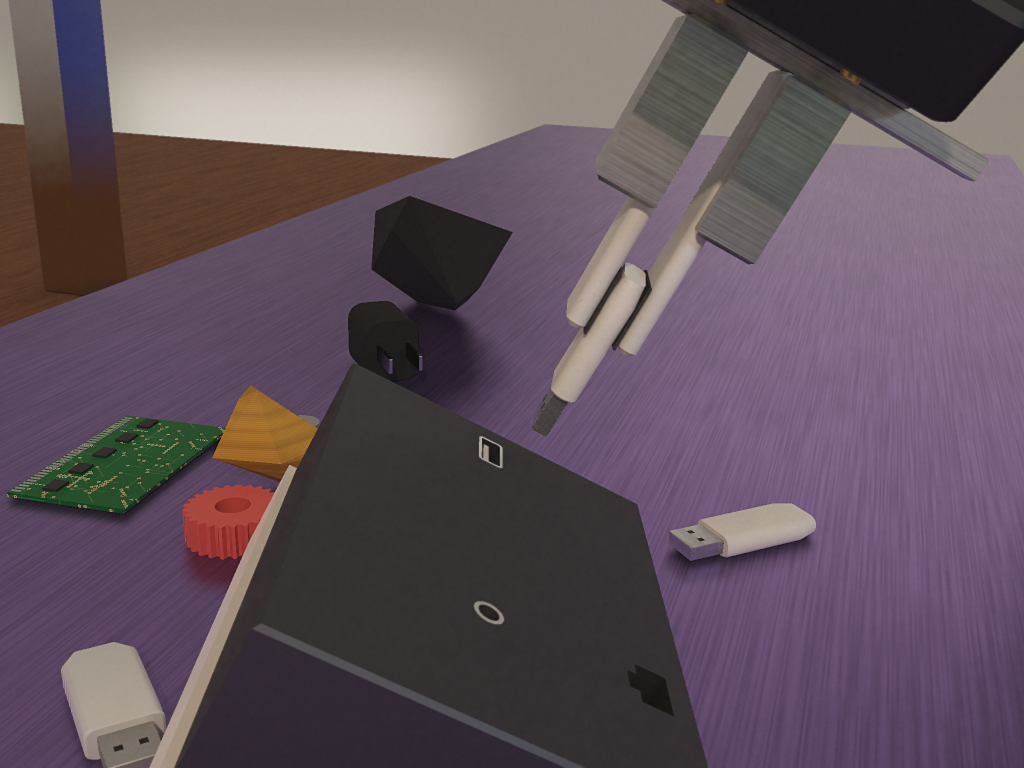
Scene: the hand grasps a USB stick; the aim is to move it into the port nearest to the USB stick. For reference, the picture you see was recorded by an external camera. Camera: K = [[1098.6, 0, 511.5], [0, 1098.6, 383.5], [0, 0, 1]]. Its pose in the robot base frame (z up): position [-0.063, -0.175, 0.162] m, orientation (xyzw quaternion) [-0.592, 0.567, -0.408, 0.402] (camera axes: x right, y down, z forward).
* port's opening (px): (490, 452)
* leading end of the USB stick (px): (540, 423)
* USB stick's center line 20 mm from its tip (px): (579, 361)
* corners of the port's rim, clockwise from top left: (482, 437), (499, 446), (499, 466), (481, 457)
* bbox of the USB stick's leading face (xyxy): [531, 409, 550, 437]
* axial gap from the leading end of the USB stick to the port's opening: 8 mm
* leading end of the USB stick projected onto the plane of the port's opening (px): (525, 448)
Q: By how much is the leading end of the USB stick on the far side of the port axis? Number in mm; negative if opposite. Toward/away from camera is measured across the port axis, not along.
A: 15
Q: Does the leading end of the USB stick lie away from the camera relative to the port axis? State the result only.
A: yes
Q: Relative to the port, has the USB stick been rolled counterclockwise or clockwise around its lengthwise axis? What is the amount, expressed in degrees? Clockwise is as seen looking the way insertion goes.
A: 5° clockwise
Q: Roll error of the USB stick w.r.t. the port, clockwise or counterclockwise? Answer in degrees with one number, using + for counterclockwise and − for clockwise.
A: -5
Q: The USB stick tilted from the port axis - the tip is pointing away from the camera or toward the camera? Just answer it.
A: away
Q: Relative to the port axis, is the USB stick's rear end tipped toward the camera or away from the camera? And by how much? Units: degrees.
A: 6° toward
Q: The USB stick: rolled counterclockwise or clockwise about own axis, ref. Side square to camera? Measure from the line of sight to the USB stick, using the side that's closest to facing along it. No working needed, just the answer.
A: counterclockwise
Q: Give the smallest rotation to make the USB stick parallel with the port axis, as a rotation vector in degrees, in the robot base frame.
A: [0, 5, 3]
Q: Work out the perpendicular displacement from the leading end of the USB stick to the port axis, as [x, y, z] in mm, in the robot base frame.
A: [-13.8, 8.6, 4.7]
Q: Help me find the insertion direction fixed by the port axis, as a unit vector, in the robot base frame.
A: [-0.02, 0.46, -0.89]
